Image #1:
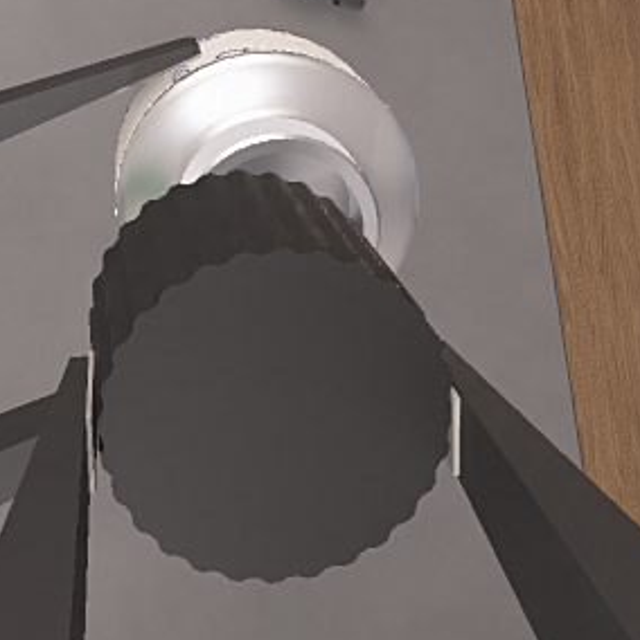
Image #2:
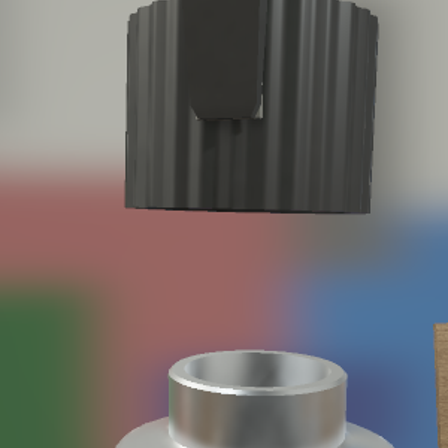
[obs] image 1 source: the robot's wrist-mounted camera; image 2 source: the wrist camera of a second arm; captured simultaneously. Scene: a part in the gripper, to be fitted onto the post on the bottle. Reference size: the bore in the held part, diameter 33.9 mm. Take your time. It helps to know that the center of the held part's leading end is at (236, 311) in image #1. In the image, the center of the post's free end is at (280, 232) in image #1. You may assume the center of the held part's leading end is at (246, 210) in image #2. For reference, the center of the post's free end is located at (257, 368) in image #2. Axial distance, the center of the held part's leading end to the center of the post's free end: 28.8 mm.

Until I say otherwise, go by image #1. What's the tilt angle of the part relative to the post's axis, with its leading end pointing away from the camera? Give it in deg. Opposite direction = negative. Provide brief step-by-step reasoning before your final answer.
If it were straight, the part would be seen about 24° from end-on
It's seen about 25° from end-on
Its back end leans 25 - 24 = 1° away from the camera, so its leading end points towards the camera
=> -1
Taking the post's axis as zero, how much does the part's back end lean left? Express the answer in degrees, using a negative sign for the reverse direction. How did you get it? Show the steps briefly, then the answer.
Leading end at (236, 311)
20 mm back along its center line: (263, 380)
If it were straight, that would be at (254, 380)
The difference has a component of 8.2 px right
At about 8.49 px/mm, that's 8.2 / 8.49 = 1.0 mm
Its back end leans asin(1.0 / 20) = 3° that way, so its leading end points left
=> -3
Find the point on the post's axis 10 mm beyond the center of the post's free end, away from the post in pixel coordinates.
(290, 255)
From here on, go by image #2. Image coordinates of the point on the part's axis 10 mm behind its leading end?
(247, 149)
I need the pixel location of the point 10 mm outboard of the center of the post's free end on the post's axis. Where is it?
(257, 314)
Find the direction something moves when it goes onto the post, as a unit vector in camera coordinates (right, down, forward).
[0.00, 0.99, 0.15]
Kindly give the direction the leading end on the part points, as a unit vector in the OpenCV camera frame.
[-0.02, 0.99, 0.10]
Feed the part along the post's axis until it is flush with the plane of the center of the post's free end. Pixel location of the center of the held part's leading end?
(243, 381)
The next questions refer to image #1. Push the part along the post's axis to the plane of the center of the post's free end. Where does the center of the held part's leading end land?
(218, 238)
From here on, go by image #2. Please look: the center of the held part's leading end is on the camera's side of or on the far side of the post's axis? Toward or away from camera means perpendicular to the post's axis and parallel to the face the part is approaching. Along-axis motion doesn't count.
camera's side
